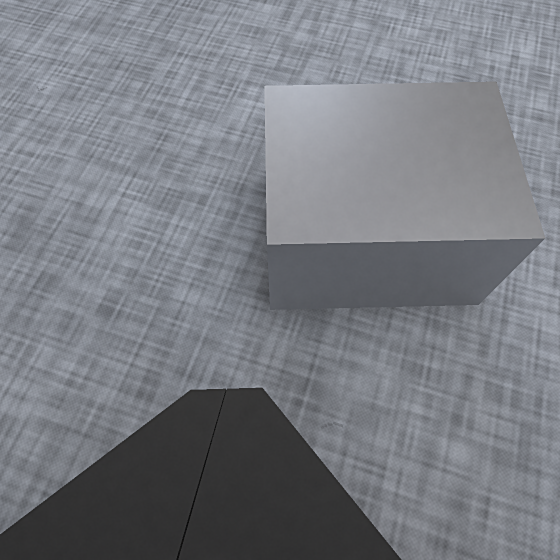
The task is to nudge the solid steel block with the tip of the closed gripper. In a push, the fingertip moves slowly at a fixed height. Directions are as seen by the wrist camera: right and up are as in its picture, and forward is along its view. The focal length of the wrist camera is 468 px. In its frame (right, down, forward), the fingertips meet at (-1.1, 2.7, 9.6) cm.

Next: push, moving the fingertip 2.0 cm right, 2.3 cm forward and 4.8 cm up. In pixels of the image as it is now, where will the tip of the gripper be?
(316, 196)

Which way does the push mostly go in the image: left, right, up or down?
up

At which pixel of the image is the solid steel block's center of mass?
(377, 201)

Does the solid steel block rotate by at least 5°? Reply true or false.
true

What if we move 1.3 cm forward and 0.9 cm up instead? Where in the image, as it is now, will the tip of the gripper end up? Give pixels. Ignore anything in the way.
(234, 354)

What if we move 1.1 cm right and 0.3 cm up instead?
(283, 396)

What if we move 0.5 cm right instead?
(252, 409)
